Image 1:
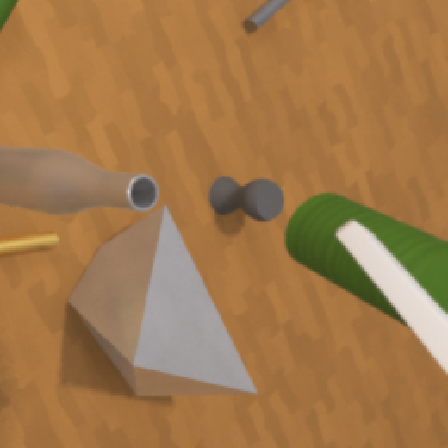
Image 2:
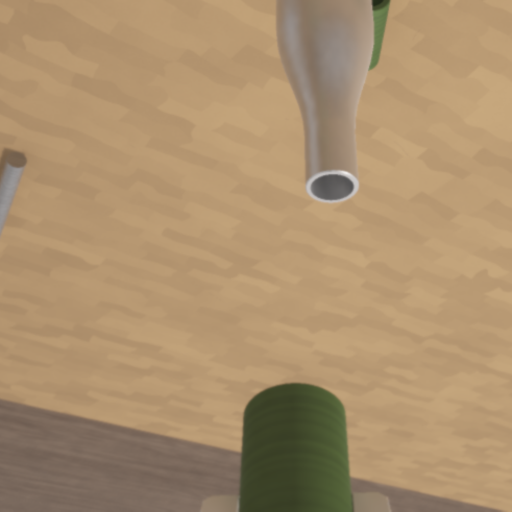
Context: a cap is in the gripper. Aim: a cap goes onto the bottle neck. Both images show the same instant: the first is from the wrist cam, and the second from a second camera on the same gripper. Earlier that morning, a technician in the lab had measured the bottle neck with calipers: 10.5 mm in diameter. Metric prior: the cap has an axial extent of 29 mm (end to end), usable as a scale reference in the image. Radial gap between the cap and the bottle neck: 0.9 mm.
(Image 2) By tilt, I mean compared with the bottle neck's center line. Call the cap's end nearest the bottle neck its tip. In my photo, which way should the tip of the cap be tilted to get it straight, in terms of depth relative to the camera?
Toward the camera

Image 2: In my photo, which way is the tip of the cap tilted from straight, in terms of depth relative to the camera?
Away from the camera

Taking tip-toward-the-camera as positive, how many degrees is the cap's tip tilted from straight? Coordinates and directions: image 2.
-17 degrees

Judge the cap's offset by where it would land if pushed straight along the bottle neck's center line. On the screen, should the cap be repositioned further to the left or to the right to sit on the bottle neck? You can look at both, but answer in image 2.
It should be repositioned further to the right.
